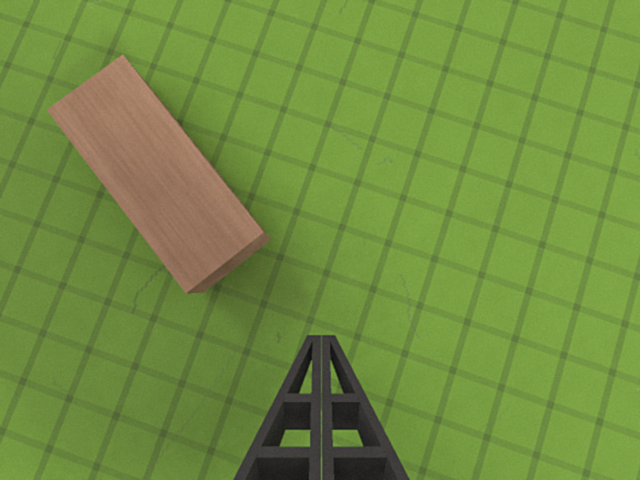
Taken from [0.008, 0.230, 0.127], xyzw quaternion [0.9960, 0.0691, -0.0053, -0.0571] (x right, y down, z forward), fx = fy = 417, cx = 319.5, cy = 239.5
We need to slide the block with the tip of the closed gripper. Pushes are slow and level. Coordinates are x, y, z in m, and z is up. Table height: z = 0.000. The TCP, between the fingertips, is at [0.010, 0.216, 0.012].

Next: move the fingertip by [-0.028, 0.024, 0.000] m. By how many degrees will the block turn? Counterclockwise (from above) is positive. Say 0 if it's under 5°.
0

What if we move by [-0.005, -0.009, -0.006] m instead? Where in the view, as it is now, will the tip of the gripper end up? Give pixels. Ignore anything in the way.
[297, 369]
